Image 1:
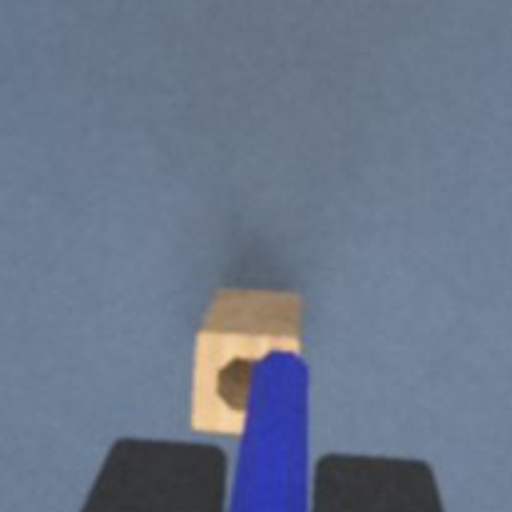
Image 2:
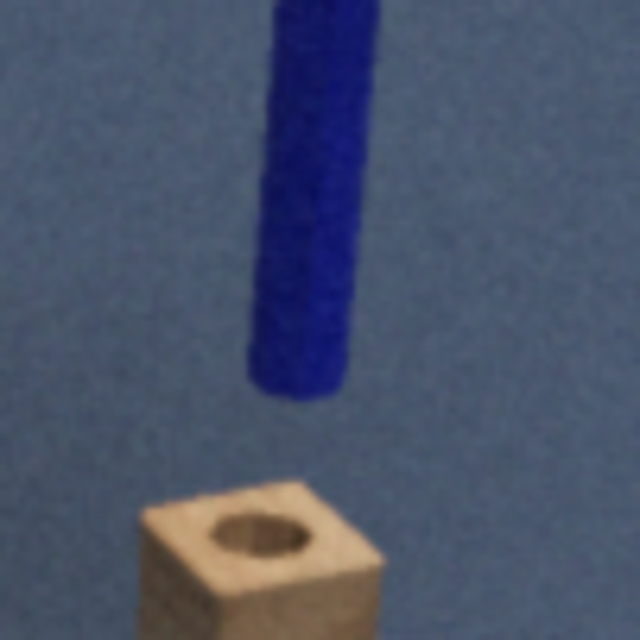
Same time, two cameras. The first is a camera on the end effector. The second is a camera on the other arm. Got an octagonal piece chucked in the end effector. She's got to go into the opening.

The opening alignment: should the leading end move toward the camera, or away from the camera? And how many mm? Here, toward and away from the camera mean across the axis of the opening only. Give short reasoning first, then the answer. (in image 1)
Image 1: leading end at [280, 376], opening at [244, 385]
Image 2: leading end at [295, 379], opening at [260, 533]
Let g be the gap along the axis, d the offset away from image 1's camera, and s the offset to the right in image 1
s ≈ 4.8 mm
In image 1 it looks -2.1 mm out along the axis: 0.29 g + 0.95 d - 0.05 s = -2.1
In image 2 it looks 12.7 mm out along the axis: 0.88 g - 0.43 d + 0.2 s = 12.7
Solving: g = 10.8 mm, d = -5.2 mm
Answer: Away, 5.2 mm

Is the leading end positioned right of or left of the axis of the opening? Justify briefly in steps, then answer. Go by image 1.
Leading end at [280, 376], opening at [244, 385]
Gap along the axis ≈ 10.8 mm
Pushed straight in, it lands at [282, 355]
Its miss has a component of 32.8 px right
Scale that way ≈ 6.9 px/mm
Offset = 32.8 / 6.9 = 4.8 mm
Answer: Right

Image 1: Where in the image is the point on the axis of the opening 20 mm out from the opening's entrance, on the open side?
[235, 430]

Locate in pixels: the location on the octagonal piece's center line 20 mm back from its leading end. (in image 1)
[275, 431]

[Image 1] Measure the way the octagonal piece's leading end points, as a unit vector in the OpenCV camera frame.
[0.04, -0.19, 0.98]

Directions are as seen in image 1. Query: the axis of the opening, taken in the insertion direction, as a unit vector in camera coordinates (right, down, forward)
[0.04, -0.15, 0.99]

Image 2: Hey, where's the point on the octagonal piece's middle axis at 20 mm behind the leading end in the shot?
[315, 152]

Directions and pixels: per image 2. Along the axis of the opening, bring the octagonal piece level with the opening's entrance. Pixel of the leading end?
[288, 496]
